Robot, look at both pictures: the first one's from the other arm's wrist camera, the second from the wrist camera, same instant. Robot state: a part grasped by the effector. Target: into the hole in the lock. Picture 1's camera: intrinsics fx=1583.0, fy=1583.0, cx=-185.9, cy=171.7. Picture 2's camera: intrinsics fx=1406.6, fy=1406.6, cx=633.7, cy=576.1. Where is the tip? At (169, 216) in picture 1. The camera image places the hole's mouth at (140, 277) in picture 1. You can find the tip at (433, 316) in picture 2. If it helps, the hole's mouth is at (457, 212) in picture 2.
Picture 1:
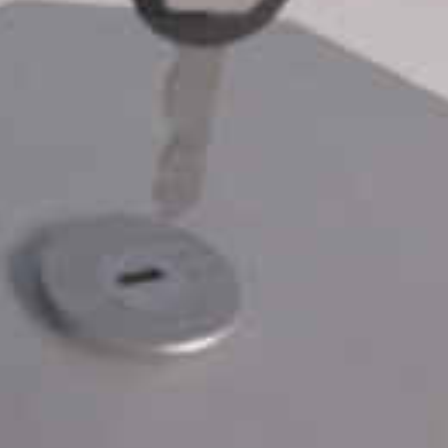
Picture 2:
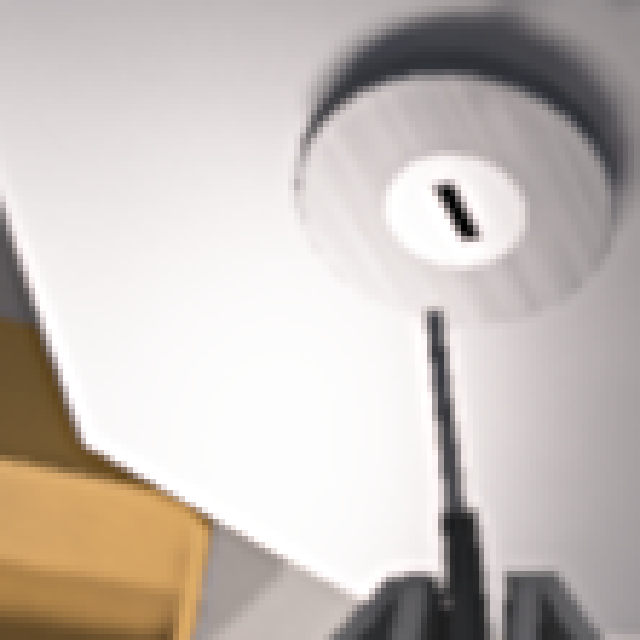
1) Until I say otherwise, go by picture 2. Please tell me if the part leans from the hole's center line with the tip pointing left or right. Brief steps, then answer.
Tip at (433, 316)
30 mm back along its center line: (461, 574)
If it were straight, that would be at (406, 584)
The difference has a component of 53.8 px right
At about 12.86 px/mm, that's 53.8 / 12.86 = 4.2 mm
Its tail end leans asin(4.2 / 30) = 8° that way, so its tip points left
Final answer: left
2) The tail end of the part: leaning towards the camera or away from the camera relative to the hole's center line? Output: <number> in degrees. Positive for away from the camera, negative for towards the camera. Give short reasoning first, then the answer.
If it were straight, the part would be seen about 44° from end-on
It's seen about 42° from end-on
Its tail end leans 44 - 42 = 2° towards the camera, so its tip points away from the camera
Final answer: -2
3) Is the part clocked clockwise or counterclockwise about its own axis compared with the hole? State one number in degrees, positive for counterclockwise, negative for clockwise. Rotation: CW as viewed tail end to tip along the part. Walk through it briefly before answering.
Across its tip, its midline runs from (423, 317) to (444, 316)
Matched to the hole, that would run from (424, 320) to (443, 313)
So it's rolled about 21° clockwise
Final answer: -21
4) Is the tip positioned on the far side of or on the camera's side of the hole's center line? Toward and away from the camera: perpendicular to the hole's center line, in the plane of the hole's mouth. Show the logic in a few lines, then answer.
Picture 2: tip at (433, 316), hole at (457, 212)
Picture 1: tip at (169, 216), hole at (140, 277)
Let g be the gap along the axis, d the offset away from picture 2's camera, and s the offset to the right in picture 2
s ≈ -1.2 mm
In picture 2 it looks 9.5 mm out along the axis: 0.64 g + 0.77 d + 0.01 s = 9.5
In picture 1 it looks 1.7 mm across the axis (right is positive): 0.98 d - 0.18 s = 1.7
Solving: g = 13.0 mm, d = 1.5 mm
Final answer: far side
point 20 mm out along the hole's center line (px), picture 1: (168, 170)
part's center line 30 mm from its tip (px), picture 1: (201, 22)
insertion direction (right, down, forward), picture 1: [-0.07, 0.79, 0.61]
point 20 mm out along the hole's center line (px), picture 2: (442, 362)
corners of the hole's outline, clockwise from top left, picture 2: (428, 184), (453, 177), (484, 238), (461, 244)
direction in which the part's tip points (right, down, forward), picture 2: [-0.16, -0.78, 0.60]
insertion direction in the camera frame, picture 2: [-0.01, -0.81, 0.59]
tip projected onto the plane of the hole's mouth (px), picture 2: (443, 222)
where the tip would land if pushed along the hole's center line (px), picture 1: (151, 283)
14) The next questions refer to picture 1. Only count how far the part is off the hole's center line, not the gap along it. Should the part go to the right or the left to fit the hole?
It should go to the left.
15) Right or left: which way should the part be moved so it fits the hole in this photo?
left
